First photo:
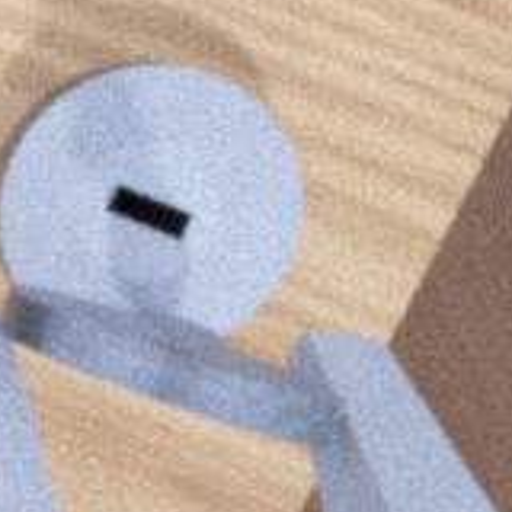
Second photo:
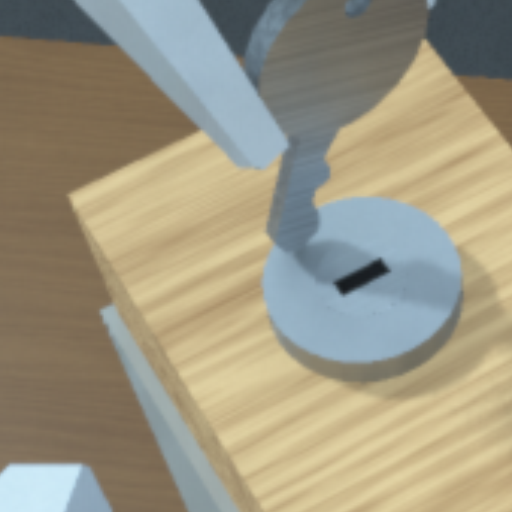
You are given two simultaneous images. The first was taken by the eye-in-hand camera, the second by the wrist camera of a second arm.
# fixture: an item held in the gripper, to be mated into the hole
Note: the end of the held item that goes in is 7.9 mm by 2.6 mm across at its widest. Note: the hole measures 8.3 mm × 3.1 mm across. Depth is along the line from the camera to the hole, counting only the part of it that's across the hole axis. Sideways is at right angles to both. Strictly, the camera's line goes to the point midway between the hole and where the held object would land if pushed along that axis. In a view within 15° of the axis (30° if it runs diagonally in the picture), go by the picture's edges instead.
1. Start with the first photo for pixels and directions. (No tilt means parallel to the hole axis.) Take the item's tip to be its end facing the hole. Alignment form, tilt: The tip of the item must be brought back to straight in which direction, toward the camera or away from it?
The tip must be brought back 20° toward the camera.

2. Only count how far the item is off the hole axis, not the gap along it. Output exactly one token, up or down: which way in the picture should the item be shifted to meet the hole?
up

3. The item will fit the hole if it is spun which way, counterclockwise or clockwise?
clockwise

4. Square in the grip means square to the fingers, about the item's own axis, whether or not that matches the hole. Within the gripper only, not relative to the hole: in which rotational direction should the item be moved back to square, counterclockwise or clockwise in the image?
Counterclockwise

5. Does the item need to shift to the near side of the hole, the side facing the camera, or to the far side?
near

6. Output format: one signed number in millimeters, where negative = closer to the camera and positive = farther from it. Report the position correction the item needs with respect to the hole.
-8.0

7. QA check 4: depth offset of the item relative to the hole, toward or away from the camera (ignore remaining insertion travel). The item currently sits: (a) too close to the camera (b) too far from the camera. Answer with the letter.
b
